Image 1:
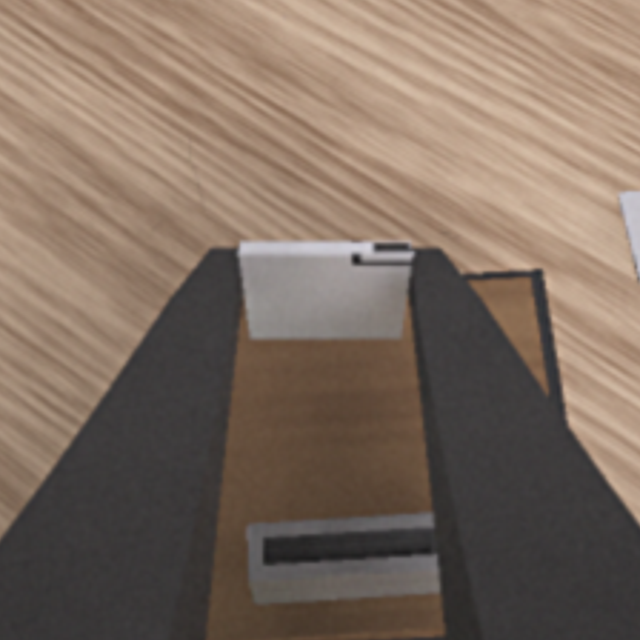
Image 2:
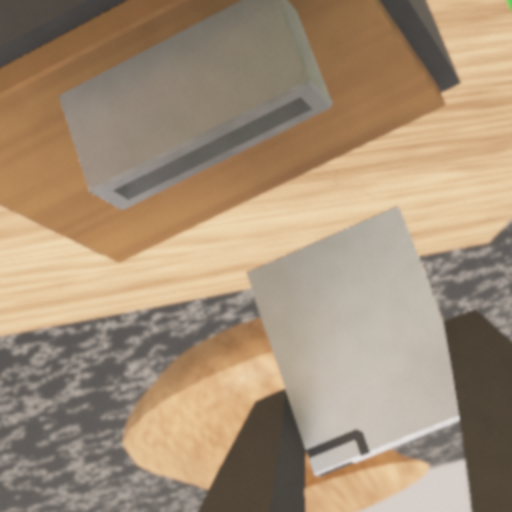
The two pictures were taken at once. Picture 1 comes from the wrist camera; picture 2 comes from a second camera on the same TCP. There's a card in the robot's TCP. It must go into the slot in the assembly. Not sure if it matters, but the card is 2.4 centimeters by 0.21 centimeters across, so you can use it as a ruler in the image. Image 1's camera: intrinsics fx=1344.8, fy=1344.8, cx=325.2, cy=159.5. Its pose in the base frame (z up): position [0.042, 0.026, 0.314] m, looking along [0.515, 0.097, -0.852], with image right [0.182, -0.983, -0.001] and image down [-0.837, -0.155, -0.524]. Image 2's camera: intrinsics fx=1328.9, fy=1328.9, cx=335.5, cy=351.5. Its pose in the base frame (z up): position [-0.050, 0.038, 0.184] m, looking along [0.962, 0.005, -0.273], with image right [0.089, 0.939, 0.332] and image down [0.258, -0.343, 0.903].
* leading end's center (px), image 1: [325, 332]
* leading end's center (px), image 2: [322, 240]
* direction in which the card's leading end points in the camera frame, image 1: [0.00, 0.48, 0.88]

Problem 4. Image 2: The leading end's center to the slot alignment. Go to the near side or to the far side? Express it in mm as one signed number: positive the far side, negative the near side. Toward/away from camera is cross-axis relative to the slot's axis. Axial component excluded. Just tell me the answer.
-31.7

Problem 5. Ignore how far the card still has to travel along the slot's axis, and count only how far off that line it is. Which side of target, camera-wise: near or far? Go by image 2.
Far.
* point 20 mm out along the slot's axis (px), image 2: [263, 296]

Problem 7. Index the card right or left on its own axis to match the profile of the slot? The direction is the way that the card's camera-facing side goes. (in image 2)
left

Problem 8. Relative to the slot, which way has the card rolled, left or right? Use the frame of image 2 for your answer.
right
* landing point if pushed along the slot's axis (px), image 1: [325, 342]
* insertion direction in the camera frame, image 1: [0.00, 0.52, 0.85]
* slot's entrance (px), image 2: [211, 150]

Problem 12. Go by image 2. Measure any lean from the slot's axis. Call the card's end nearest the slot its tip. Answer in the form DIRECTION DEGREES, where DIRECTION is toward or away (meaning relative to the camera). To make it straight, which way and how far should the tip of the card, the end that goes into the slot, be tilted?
toward 3
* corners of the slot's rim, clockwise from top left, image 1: [262, 537], [436, 526], [438, 554], [263, 565]
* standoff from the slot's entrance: 4.1 mm
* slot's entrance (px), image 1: [350, 545]
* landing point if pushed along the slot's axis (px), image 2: [313, 215]
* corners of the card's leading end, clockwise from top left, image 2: [245, 271], [397, 204], [400, 209], [250, 275]
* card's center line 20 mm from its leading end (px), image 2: [367, 365]

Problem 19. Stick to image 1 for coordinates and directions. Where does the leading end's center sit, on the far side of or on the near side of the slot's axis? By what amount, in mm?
32.8 mm to the far side
